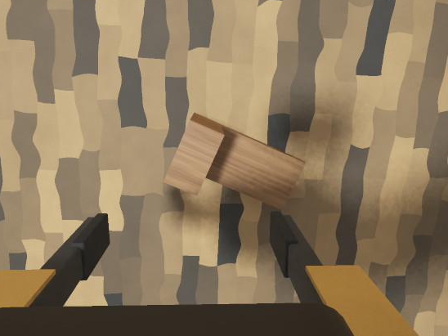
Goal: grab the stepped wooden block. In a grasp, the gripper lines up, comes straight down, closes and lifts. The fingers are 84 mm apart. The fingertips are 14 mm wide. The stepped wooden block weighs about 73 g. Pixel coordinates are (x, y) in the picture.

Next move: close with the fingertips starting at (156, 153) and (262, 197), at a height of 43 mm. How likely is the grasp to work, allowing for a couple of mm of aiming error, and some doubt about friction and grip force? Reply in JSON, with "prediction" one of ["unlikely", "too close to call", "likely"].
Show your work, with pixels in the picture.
Way in: clear.
The fingers overlap it by 26 mm from their tips.
Width at the pads: 23 mm
Once gripped, the pads press on it head-on.
Weight: about 73 g
Center of mass: (220, 157), 25 mm horizontally from the middle of where it's gripped
The pads can hold that.
Answer: {"prediction": "likely"}
